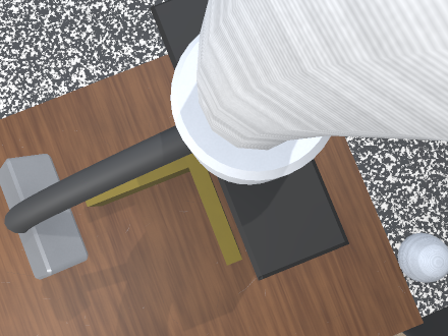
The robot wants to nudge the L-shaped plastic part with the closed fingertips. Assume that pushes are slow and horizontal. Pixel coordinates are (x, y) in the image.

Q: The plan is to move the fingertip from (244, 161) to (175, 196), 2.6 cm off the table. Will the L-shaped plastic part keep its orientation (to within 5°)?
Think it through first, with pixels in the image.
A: In the image, it goes mostly left.
The center of mass is at (178, 193).
The push's line passes through the center of mass.
Pushing left, through the center of mass, slides it with almost no turn.
Answer: Yes
